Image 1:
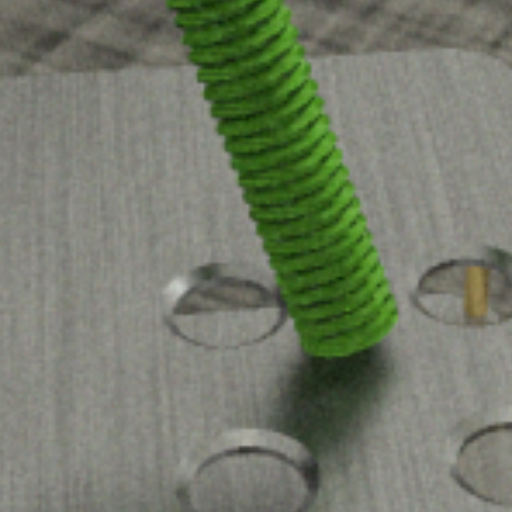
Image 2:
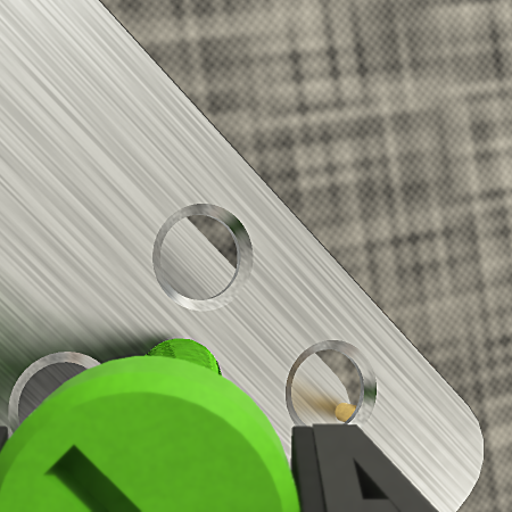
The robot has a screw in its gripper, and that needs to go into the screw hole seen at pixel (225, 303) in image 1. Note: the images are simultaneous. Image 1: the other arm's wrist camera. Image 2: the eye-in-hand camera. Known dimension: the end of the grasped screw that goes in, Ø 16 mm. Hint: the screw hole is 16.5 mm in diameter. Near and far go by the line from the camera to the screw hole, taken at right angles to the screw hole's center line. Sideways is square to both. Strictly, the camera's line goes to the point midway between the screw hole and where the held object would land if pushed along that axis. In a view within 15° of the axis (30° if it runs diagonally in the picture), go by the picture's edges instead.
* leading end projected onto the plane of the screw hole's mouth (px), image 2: (174, 377)
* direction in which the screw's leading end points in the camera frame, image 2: [0.00, -0.02, 1.00]
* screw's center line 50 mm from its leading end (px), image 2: (165, 434)
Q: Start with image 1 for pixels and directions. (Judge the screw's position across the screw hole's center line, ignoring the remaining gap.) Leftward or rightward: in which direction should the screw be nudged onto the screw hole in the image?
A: Leftward
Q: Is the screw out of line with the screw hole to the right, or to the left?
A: right
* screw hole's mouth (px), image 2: (65, 408)
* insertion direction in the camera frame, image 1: [-0.02, 0.75, 0.66]
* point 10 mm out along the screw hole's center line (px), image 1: (223, 253)
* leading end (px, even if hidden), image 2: (179, 379)
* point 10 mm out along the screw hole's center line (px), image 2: (78, 416)
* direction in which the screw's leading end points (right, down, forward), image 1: [0.30, 0.83, 0.47]
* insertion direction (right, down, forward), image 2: [-0.37, 0.02, 0.93]
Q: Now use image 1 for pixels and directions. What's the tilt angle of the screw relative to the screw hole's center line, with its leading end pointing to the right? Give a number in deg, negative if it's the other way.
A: 18
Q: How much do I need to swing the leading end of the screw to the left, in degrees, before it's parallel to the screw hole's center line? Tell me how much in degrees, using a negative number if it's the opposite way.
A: 18
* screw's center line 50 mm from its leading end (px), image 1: (237, 30)
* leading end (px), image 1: (350, 330)
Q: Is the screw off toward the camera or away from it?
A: toward
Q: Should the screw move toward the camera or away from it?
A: away
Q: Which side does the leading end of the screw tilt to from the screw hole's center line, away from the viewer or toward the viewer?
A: toward
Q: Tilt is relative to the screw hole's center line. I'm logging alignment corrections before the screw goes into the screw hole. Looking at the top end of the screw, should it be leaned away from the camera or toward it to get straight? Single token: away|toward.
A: toward
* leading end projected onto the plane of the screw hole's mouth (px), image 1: (350, 344)
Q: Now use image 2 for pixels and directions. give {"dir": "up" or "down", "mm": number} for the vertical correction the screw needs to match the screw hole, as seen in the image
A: {"dir": "down", "mm": 12.8}
